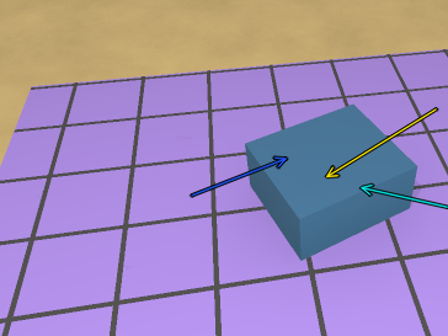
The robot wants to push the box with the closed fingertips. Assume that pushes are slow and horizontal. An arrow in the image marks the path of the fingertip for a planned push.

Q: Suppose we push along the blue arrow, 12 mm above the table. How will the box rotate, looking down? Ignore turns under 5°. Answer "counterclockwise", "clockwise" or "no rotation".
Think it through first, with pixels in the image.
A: The push goes from (191, 195) to (285, 158).
In the image, it goes mostly right.
The center of mass is at (329, 176).
The push's line passes above the center of mass.
Pushing right, above the center of mass, turns it clockwise.
Answer: clockwise
